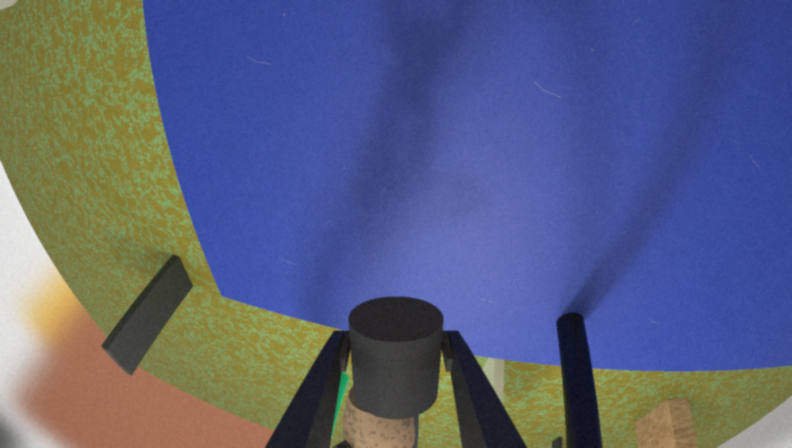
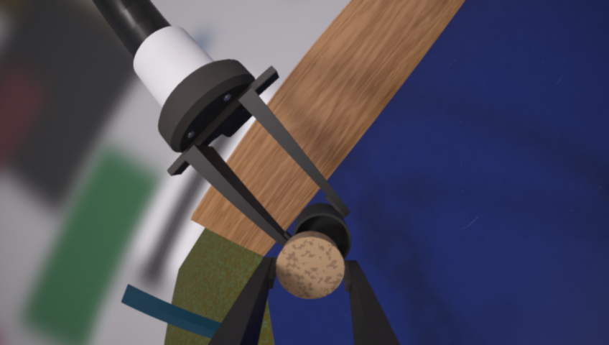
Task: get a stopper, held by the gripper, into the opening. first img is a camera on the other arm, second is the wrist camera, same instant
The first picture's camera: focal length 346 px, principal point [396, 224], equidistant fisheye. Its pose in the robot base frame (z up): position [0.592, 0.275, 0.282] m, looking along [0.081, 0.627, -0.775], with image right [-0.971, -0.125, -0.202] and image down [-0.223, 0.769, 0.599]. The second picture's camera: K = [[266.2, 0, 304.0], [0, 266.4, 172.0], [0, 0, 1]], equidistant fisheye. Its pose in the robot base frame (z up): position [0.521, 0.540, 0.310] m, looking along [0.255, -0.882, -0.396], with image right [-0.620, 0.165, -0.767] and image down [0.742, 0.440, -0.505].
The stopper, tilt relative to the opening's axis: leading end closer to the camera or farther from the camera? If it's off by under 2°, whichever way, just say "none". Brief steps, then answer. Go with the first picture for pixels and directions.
Leading end at [377, 394]
20 mm back along its center line: [378, 423]
If it were straight, that would be at [378, 423]
The difference has a component of 0.0 px closer to the camera
At about 1.45 px/mm, that's 0.0 / 1.45 = 0.0 mm
Its rear end leans asin(0.0 / 20) = 0° that way
Final answer: none

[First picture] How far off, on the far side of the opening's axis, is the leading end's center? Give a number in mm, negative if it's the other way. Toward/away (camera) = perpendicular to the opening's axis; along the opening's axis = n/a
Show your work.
The first picture: leading end at [377, 394], opening at [395, 390]
The second picture: leading end at [310, 250], opening at [321, 242]
Let g be the gap along the axis, d the offset away from the first picture's camera, and s the offset to the right in the first picture
s ≈ -8.2 mm
In the first picture it looks 1.8 mm out along the axis: 0.75 g - 0.66 d - 0.02 s = 1.8
In the second picture it looks 4.9 mm out along the axis: 0.3 g + 0.77 d - 0.55 s = 4.9
Solving: g = 2.0 mm, d = -0.3 mm
Final answer: -0.3
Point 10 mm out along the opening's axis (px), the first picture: [395, 406]
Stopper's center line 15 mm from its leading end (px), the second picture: [310, 259]
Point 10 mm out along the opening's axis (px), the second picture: [321, 247]
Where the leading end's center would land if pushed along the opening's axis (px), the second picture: [310, 249]
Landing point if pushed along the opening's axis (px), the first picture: [377, 390]
